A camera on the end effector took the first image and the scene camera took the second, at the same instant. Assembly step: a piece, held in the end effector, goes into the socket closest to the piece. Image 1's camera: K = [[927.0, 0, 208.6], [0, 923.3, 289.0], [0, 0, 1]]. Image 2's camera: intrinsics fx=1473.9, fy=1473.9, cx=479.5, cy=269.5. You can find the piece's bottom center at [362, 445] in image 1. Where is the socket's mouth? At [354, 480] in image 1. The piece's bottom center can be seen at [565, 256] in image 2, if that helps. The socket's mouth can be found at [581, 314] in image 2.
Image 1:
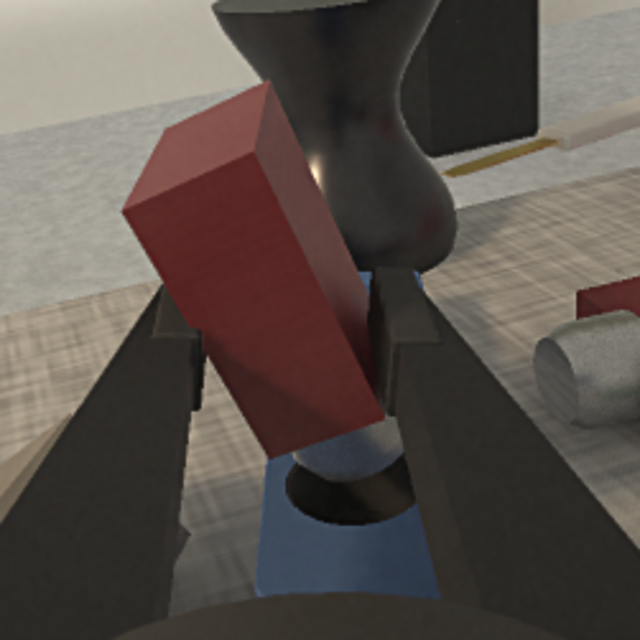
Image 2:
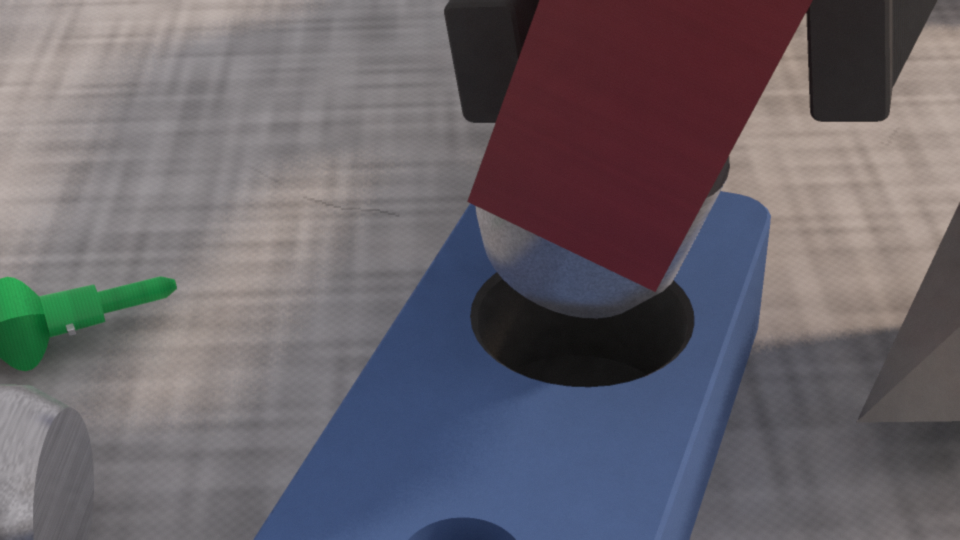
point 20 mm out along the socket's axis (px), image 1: [347, 411]
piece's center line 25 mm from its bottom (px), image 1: [319, 362]
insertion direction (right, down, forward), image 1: [0.14, 0.90, 0.41]
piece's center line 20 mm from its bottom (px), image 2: [612, 152]
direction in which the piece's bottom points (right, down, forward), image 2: [-0.29, 0.71, 0.64]
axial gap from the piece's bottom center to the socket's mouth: 10.2 mm
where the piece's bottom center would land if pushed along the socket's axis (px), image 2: [564, 311]
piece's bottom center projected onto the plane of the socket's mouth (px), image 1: [365, 480]
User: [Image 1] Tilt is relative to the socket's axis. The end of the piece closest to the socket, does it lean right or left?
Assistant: It leans right.
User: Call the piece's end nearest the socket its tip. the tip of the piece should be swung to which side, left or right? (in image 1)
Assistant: left
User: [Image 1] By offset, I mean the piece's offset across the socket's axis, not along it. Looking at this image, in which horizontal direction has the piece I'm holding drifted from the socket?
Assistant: To the right.
